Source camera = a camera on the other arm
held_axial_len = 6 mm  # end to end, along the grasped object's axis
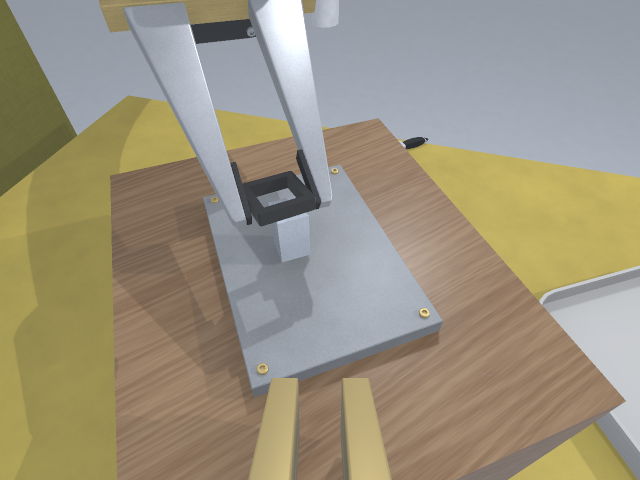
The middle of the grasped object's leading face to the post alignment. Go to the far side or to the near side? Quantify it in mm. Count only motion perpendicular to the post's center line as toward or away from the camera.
4 mm to the far side

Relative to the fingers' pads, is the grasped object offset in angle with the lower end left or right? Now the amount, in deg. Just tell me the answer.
0°

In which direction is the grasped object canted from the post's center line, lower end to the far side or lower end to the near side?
near side

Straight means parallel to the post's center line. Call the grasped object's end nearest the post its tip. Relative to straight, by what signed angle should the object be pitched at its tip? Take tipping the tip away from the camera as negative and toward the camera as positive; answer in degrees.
-8°

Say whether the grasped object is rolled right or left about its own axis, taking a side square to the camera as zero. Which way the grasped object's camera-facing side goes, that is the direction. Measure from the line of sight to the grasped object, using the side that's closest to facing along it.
right

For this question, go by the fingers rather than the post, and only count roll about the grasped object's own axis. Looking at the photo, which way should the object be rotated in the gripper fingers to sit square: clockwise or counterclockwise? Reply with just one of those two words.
clockwise

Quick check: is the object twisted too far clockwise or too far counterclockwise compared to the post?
counterclockwise

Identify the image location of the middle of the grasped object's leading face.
[277, 203]

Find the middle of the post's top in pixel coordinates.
[287, 206]

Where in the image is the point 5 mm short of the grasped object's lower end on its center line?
[276, 192]

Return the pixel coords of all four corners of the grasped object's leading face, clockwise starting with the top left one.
[239, 196], [292, 181], [316, 209], [260, 227]

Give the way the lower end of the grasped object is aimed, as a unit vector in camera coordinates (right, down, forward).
[0.02, 0.77, 0.64]

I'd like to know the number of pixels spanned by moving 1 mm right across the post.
2.5

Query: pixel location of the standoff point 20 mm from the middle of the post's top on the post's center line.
[284, 166]

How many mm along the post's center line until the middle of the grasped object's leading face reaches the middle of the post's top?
6 mm

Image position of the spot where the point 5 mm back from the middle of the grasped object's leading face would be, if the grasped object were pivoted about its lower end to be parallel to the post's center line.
[276, 193]

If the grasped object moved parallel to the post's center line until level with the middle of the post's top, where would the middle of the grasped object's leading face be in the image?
[278, 214]
